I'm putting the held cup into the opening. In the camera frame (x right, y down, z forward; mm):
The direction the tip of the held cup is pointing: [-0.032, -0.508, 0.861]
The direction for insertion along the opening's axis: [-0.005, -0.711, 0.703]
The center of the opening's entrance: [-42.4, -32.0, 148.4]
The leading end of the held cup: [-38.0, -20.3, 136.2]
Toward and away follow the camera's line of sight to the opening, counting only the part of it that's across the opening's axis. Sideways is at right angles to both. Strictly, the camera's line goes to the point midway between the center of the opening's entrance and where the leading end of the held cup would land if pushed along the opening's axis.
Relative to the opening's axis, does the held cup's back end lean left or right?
left

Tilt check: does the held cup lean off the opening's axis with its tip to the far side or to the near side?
far side

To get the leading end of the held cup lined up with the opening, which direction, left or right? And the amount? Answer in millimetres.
left, 3.7 mm

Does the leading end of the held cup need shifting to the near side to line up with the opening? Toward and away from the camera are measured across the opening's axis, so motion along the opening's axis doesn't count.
no
